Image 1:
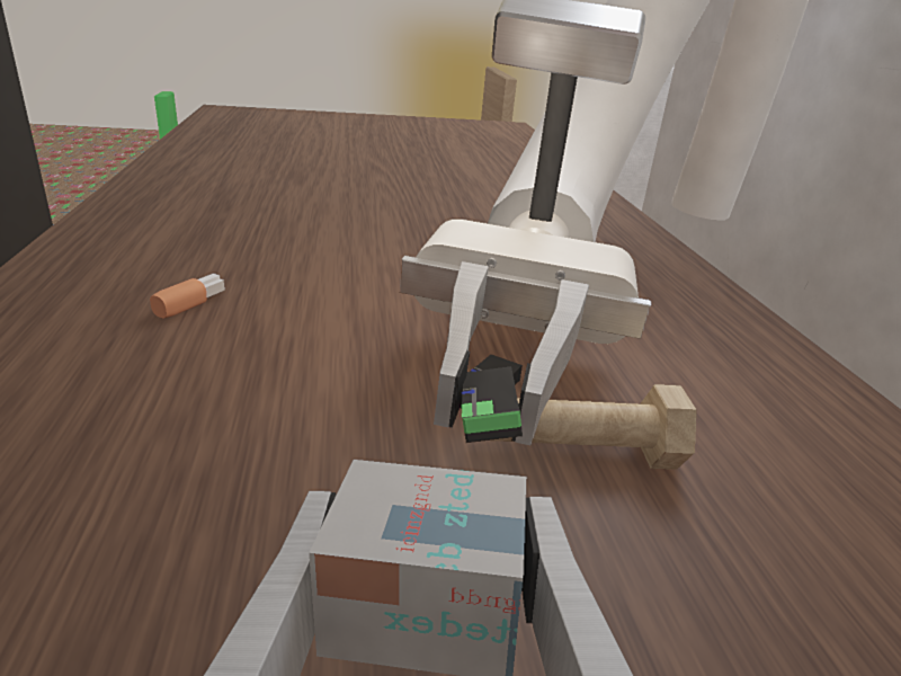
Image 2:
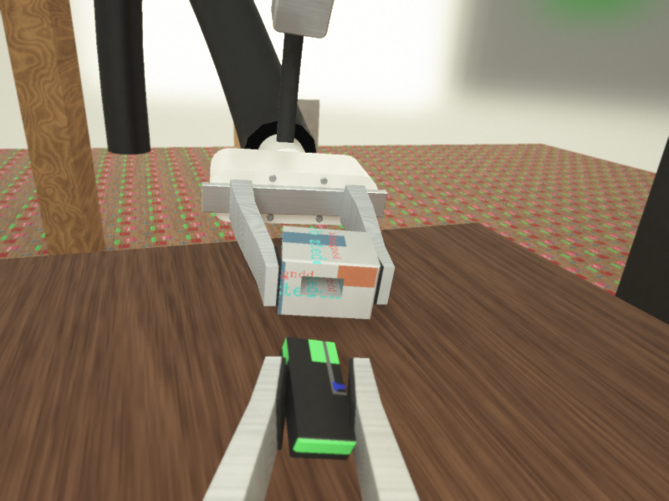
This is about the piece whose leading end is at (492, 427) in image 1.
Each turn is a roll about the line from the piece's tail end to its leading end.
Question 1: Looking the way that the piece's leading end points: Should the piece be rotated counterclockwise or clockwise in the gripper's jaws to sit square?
Counterclockwise
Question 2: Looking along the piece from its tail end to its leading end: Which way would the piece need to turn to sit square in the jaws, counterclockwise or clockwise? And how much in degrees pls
Counterclockwise, 16.9 degrees
